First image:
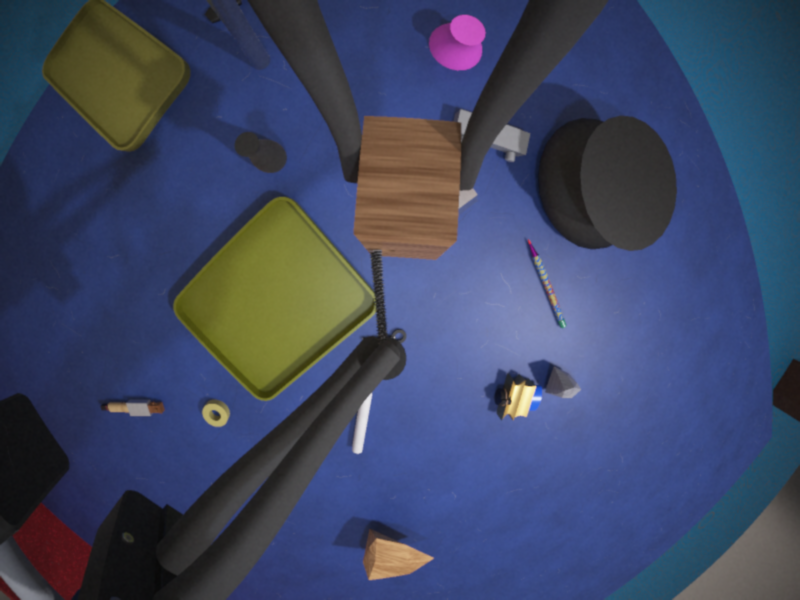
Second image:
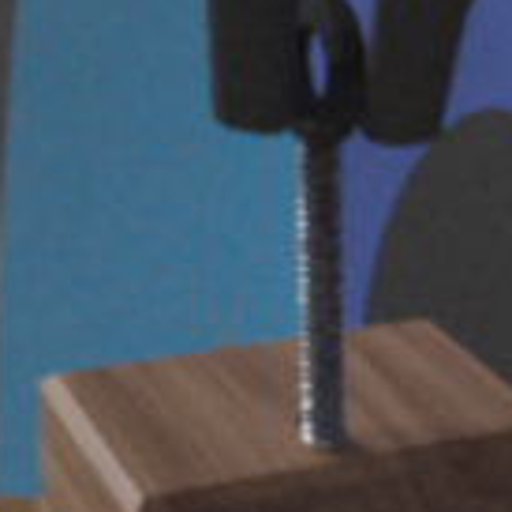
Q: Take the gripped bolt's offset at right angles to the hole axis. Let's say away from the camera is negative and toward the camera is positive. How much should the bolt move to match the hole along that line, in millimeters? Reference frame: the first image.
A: -1.6 mm
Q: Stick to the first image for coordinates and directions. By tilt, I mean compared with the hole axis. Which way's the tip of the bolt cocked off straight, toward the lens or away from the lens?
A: Away
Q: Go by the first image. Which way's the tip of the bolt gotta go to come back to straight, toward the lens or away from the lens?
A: Toward
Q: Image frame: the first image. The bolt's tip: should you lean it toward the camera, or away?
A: toward
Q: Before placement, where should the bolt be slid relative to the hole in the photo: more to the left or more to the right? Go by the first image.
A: It should be slid more to the right.
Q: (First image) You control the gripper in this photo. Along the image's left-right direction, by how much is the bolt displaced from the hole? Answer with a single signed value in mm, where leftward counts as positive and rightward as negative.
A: +3.6 mm
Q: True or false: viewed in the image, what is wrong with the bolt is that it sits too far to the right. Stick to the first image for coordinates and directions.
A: False
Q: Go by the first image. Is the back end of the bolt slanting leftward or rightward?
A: It slants rightward.
